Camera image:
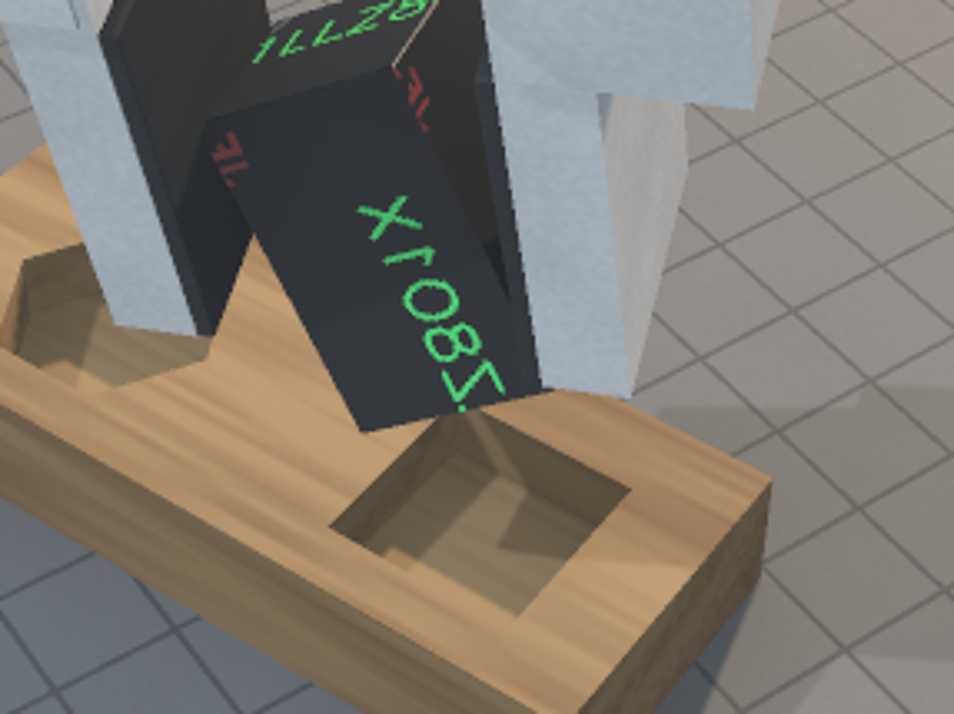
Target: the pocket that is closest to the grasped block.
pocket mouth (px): (481, 507)
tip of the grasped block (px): (487, 352)
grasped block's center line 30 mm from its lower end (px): (336, 52)
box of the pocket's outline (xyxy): [327, 397, 632, 628]
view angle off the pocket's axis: 41.1 deg
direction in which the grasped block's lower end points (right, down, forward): [0.40, 0.83, 0.39]
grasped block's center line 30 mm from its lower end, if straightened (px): (492, 80)
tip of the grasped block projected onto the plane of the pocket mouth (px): (485, 521)
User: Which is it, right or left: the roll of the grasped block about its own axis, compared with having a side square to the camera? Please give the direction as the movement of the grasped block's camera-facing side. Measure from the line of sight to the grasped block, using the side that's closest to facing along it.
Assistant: left
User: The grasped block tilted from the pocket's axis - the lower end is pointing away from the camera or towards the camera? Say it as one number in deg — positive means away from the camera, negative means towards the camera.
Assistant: -17.8
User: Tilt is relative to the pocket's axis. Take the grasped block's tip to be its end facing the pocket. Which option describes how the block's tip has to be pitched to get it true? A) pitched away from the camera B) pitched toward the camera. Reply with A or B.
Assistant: A
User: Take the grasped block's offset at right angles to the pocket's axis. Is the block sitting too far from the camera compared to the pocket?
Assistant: No
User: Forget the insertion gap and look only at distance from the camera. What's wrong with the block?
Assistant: Too close to the camera.
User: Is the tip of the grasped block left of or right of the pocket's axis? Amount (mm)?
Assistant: 0 mm
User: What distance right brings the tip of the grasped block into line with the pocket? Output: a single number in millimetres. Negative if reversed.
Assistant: 0
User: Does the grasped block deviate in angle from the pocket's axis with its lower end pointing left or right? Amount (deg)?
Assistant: right, 24.9 deg
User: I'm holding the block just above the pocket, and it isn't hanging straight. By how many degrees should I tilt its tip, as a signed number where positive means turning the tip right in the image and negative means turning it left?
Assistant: -24.9°
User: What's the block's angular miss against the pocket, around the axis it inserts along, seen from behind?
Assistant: 21.0 degrees counterclockwise
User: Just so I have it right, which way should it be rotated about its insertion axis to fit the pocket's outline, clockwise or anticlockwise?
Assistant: Clockwise
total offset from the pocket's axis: 2 mm
